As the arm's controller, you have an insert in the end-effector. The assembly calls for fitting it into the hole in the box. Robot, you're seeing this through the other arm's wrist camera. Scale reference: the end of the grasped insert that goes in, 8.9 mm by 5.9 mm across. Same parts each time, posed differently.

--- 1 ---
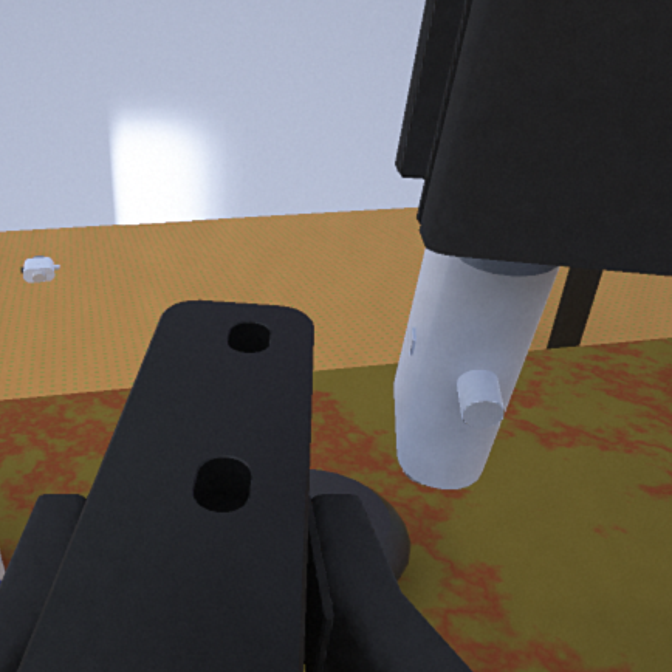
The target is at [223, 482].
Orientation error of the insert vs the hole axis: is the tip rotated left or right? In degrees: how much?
1.1° right
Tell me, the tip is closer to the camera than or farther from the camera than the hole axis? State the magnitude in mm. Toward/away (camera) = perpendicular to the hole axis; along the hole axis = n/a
10.1 mm farther
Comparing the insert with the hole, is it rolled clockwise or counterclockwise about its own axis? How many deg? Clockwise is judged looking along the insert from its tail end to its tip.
1.6° clockwise
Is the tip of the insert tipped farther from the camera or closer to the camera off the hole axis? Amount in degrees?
6.4° farther
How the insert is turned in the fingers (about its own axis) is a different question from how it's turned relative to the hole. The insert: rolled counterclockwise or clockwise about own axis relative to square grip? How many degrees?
0.3° clockwise

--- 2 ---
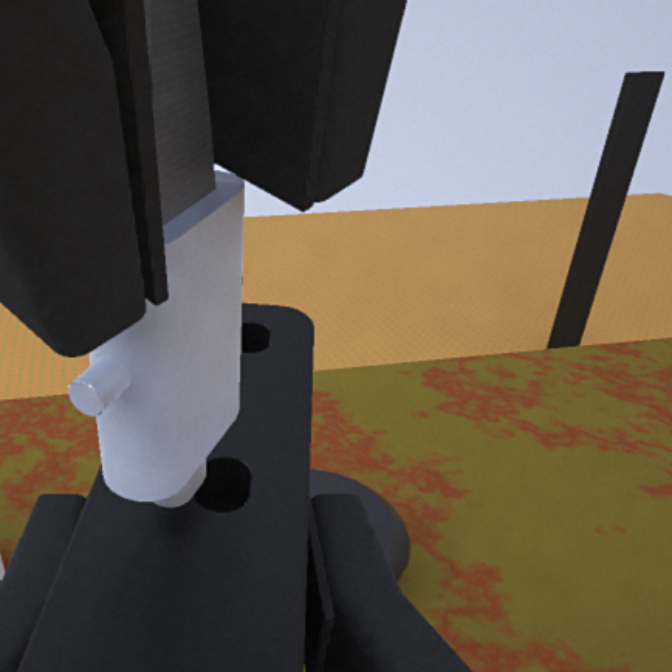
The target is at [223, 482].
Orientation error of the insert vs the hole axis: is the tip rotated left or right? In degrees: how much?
0.0°
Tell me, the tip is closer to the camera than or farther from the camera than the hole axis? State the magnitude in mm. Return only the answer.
3.0 mm closer
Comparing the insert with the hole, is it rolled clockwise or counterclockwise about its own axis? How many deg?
18.6° clockwise
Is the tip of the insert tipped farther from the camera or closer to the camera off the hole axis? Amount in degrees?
0.0°
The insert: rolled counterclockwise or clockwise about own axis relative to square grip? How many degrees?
20.6° counterclockwise

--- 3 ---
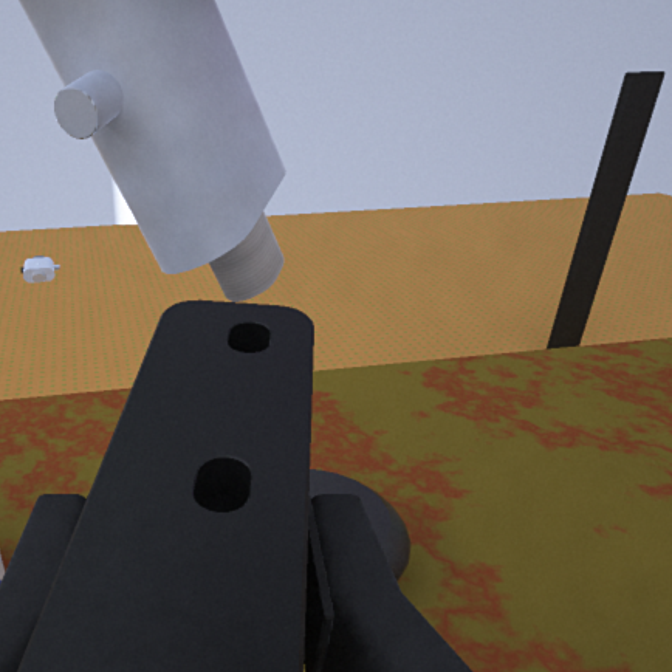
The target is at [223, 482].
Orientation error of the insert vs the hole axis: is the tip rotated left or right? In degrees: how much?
26.4° right
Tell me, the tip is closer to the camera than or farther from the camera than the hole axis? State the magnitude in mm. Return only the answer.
3.1 mm farther
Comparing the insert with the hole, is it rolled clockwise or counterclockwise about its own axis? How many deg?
11.6° clockwise
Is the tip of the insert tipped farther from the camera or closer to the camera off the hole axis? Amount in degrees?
3.2° closer

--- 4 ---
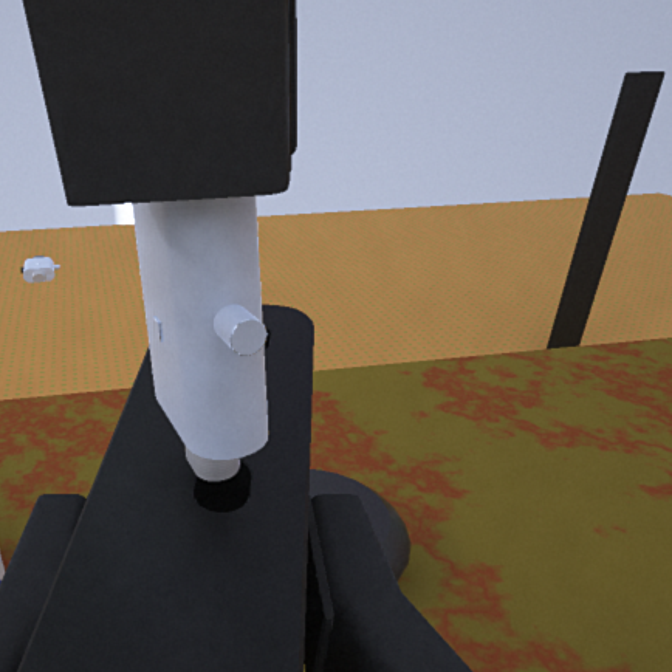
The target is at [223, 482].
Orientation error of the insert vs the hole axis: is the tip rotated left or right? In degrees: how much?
5.0° right
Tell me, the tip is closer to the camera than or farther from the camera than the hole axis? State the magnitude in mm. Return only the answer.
1.0 mm farther
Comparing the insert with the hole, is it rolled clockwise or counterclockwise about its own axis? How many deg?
28.2° counterclockwise
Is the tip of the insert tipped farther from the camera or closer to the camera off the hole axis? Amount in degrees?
8.2° closer
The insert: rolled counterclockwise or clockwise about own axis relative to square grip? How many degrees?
28.2° counterclockwise

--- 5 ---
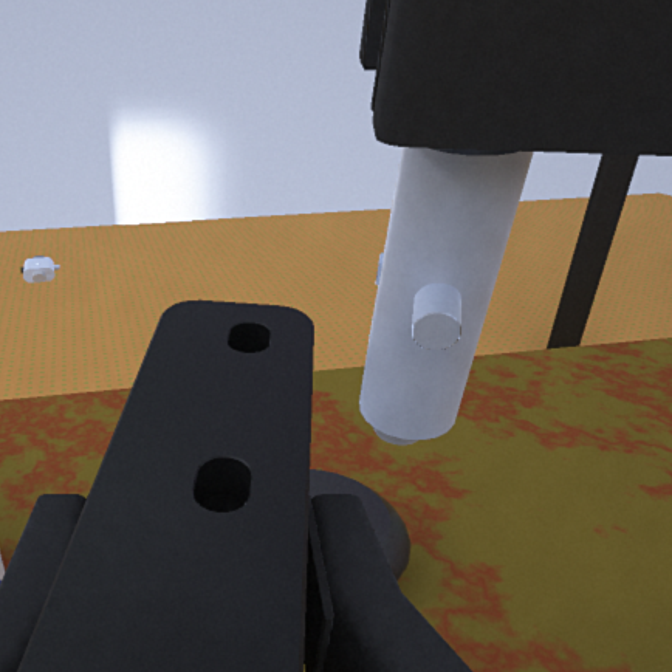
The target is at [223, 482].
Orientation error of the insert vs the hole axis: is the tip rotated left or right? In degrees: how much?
1.6° right
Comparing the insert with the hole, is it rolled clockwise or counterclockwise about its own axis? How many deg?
7.0° clockwise
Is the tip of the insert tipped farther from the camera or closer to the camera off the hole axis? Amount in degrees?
4.8° farther

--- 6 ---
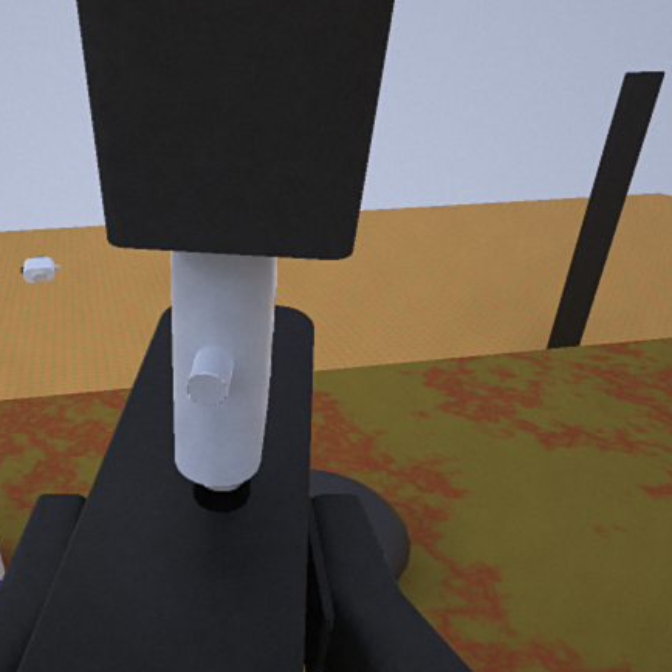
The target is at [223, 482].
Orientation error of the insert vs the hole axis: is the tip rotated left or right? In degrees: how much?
0.0°
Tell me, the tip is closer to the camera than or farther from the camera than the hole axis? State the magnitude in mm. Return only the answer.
0.0 mm
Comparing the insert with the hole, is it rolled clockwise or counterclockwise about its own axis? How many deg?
0.0°
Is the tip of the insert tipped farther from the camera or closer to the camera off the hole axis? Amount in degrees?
0.0°
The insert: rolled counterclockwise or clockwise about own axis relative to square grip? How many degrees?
0.0°

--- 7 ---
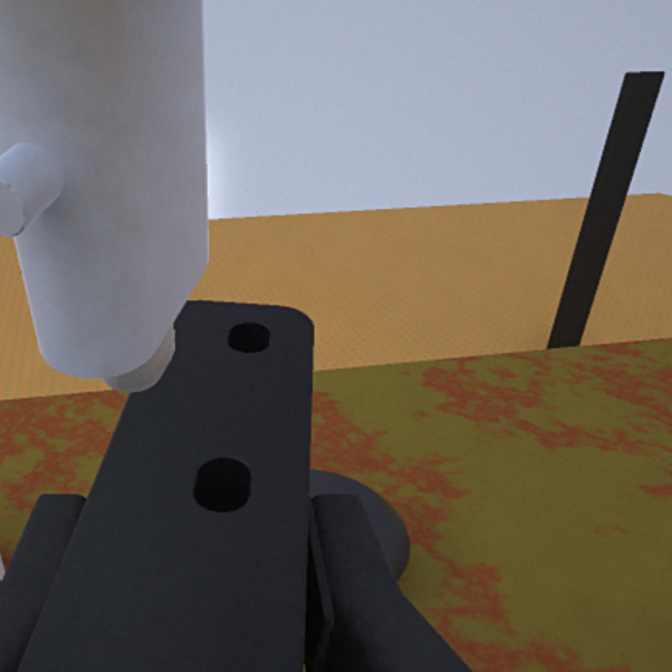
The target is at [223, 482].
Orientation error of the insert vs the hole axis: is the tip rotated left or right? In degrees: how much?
1.1° right
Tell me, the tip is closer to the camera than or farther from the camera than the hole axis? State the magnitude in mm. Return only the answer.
8.7 mm closer
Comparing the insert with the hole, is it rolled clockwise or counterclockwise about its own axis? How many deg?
10.2° clockwise
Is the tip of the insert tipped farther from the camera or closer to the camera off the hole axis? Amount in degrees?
6.4° farther
